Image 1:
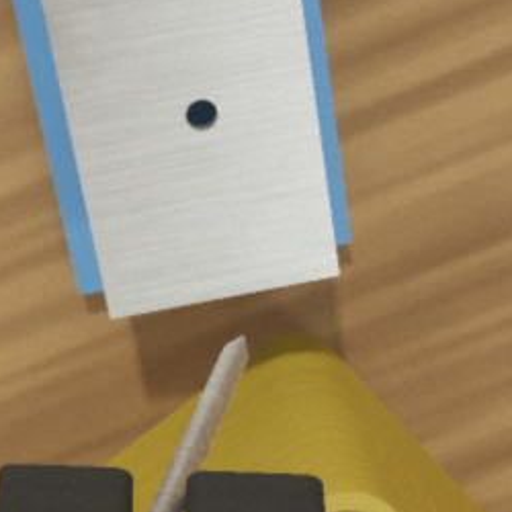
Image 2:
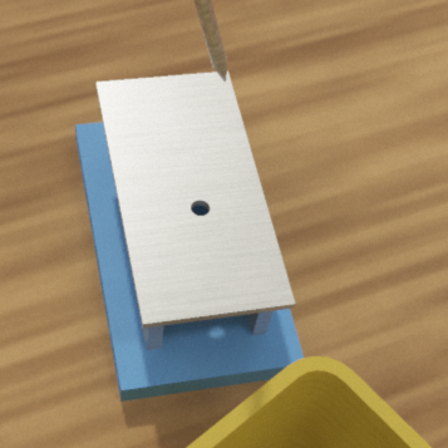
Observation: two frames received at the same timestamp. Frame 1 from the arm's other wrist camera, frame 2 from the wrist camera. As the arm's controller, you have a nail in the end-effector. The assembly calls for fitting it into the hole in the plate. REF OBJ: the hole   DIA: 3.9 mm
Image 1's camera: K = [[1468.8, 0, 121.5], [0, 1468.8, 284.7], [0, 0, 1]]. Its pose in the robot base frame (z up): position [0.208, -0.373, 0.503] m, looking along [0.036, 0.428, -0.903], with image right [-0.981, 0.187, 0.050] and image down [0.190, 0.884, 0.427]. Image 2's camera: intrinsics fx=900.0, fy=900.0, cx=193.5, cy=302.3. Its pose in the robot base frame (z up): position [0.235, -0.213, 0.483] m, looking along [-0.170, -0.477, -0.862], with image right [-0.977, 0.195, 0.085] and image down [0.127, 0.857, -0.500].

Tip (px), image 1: (242, 337)
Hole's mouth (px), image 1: (201, 115)
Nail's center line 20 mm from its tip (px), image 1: (196, 440)
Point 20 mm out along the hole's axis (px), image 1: (220, 176)
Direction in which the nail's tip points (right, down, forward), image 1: [0.26, -0.39, 0.88]
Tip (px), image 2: (224, 81)
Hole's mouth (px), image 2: (200, 208)
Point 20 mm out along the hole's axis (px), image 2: (210, 142)
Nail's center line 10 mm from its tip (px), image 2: (211, 31)
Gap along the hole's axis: 43.0 mm
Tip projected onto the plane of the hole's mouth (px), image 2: (199, 238)
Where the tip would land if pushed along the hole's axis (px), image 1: (198, 173)

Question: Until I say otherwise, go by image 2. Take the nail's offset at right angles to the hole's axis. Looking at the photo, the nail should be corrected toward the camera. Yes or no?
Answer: No

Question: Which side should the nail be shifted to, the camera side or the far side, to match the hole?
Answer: The far side, 7.3 mm.

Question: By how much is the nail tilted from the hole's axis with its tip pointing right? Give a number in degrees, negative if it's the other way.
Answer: 18

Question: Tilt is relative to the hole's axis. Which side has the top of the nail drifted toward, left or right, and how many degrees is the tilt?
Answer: Left, 18°

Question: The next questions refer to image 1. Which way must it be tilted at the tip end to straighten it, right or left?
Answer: left
